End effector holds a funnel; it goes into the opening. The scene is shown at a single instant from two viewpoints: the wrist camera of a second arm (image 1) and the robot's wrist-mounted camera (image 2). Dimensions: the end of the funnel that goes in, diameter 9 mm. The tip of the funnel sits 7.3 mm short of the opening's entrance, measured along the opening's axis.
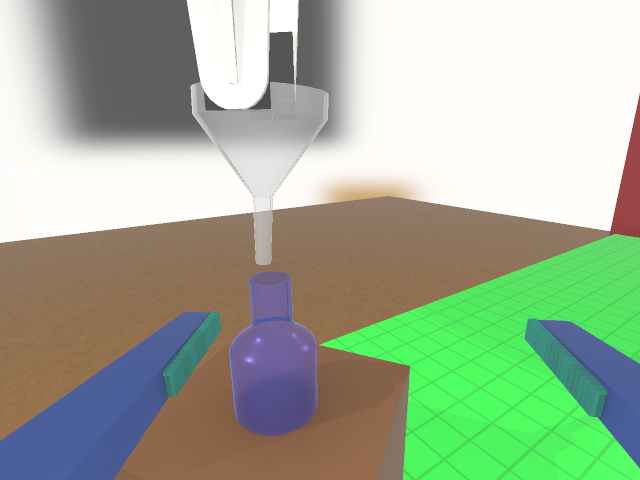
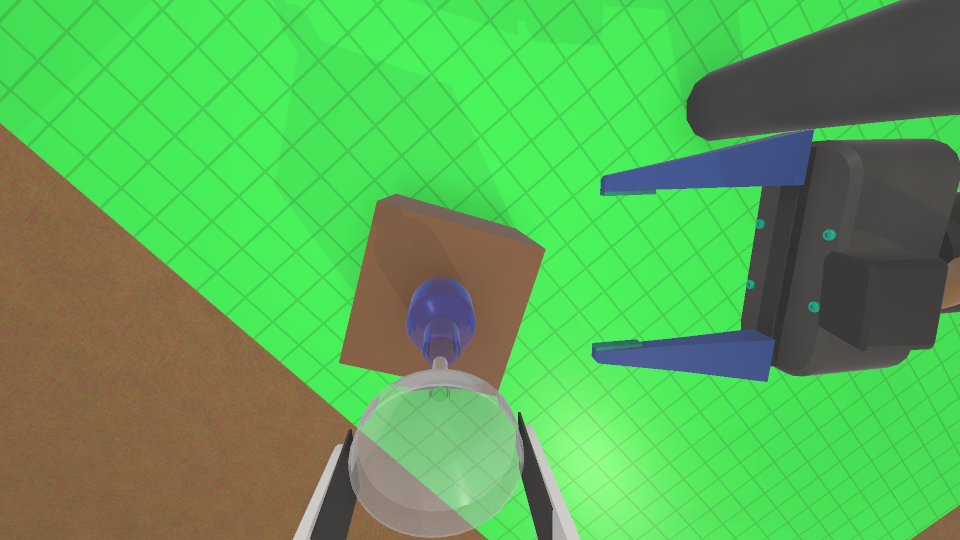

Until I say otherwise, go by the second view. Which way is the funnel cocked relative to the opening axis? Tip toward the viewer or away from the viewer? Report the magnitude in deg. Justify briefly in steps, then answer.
Tip at (440, 362)
50 mm back along its center line: (439, 419)
If it were straight, that would be at (440, 424)
The difference has a component of 5.0 px toward the viewer
At about 2.28 px/mm, that's 5.0 / 2.28 = 2.2 mm
Its back end leans asin(2.2 / 50) = 3° that way, so its tip points away from the viewer
Answer: Away, 3 deg

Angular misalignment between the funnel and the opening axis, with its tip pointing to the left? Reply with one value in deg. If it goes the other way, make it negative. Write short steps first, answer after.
Tip at (440, 362)
50 mm back along its center line: (439, 419)
If it were straight, that would be at (440, 424)
The difference has a component of 1.0 px to the left
At about 2.62 px/mm, that's 1.0 / 2.62 = 0.4 mm
Its back end leans asin(0.4 / 50) = 0° that way
Answer: 0

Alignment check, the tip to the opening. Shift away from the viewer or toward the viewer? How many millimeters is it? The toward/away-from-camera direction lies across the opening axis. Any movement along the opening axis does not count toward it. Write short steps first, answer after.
The second view: tip at (440, 362), opening at (441, 350)
The first view: tip at (263, 262), opening at (270, 278)
Let g be the gap along the axis, d the offset away from the second view's camera, and s the offset to the right in the second view
s ≈ -0.8 mm
In the second view it looks 6.0 mm out along the axis: 0.43 g + 0.9 d = 6.0
In the first view it looks 7.5 mm out along the axis: 0.93 g + 0.11 d - 0.35 s = 7.5
Solving: g = 7.4 mm, d = 3.1 mm
Answer: Toward, 3.1 mm

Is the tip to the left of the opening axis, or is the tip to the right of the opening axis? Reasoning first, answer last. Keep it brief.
Tip at (440, 362), opening at (441, 350)
Gap along the axis ≈ 7.3 mm
Pushed straight in, it lands at (440, 356)
Its miss has a component of 1.6 px to the left
Scale that way ≈ 1.9 px/mm
Offset = 1.6 / 1.9 = 0.8 mm
Answer: Left
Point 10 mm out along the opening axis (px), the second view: (441, 359)
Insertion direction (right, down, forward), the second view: [-0.11, -0.24, 0.96]
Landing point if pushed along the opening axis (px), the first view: (264, 277)
